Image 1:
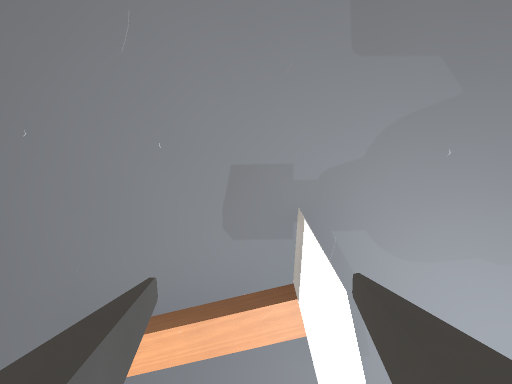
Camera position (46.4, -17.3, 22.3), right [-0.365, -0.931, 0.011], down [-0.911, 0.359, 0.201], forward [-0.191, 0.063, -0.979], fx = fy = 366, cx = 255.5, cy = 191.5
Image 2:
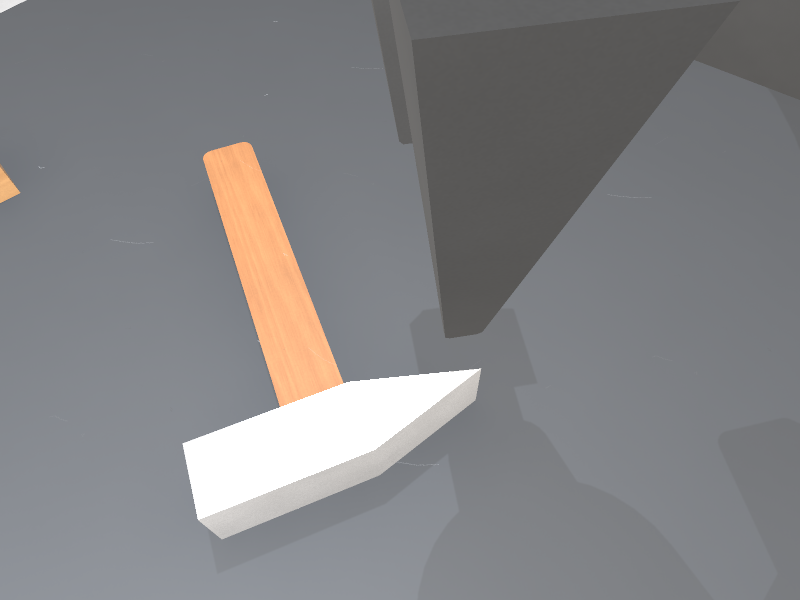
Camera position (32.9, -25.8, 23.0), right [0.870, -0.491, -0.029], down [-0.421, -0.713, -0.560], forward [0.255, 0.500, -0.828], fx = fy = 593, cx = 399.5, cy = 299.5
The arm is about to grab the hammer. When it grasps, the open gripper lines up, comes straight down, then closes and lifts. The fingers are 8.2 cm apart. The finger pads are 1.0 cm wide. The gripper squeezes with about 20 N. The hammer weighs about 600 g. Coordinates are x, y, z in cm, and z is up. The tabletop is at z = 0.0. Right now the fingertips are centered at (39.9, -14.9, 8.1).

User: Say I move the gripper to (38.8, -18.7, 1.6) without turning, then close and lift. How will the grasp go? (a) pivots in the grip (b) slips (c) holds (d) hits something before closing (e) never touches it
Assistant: a

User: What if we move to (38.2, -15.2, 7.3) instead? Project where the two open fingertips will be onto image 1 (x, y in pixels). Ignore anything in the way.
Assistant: (183, 309) and (365, 306)

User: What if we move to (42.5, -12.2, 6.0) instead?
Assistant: (92, 240) and (268, 237)
